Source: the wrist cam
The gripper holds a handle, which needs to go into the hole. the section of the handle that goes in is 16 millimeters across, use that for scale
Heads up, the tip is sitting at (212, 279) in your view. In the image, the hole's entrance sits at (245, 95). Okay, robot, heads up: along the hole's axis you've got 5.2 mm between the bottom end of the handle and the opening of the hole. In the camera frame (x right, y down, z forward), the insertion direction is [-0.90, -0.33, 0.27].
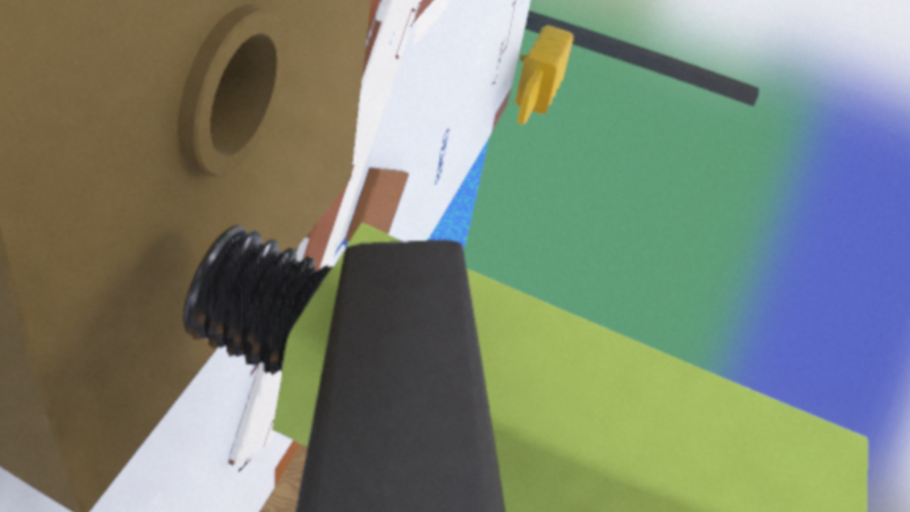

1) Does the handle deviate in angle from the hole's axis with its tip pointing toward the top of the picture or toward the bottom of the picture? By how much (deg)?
Up, 2°

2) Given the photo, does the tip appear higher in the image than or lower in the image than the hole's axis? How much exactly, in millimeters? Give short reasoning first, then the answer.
Tip at (212, 279), hole at (245, 95)
Gap along the axis ≈ 5.2 mm
Pushed straight in, it lands at (178, 263)
Its miss has a component of 182.0 px toward the bottom of the picture
Scale that way ≈ 7.77 px/mm
Offset = 182.0 / 7.77 = 23.4 mm
Answer: Lower, 23.4 mm

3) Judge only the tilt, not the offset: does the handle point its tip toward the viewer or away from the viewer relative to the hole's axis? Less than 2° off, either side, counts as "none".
Toward
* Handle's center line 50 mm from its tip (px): (581, 442)
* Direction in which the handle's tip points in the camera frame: [-0.91, -0.38, 0.18]
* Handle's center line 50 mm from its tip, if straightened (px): (590, 433)
